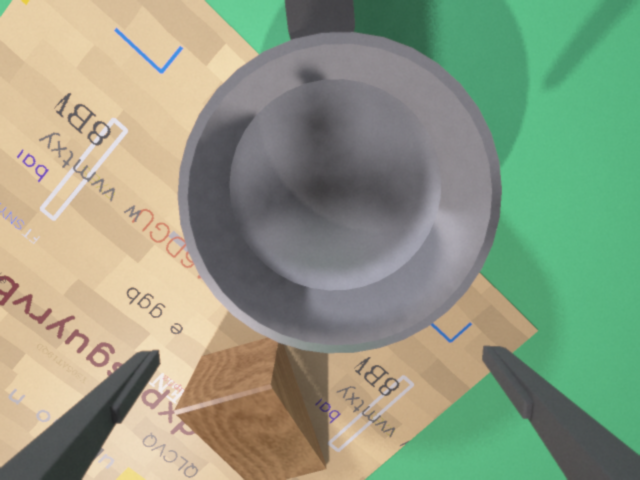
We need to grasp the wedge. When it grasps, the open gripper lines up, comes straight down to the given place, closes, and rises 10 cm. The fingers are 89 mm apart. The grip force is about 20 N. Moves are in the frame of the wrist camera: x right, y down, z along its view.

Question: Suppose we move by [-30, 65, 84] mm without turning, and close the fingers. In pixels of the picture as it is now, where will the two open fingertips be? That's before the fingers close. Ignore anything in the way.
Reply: [160, 448] and [351, 446]

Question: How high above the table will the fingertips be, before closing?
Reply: 21 mm

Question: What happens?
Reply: It slips out of the fingers as they lift.

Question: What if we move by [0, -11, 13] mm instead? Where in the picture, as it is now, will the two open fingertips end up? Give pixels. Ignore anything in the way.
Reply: [175, 308] and [466, 304]

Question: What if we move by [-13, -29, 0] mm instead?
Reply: [112, 252] and [433, 249]
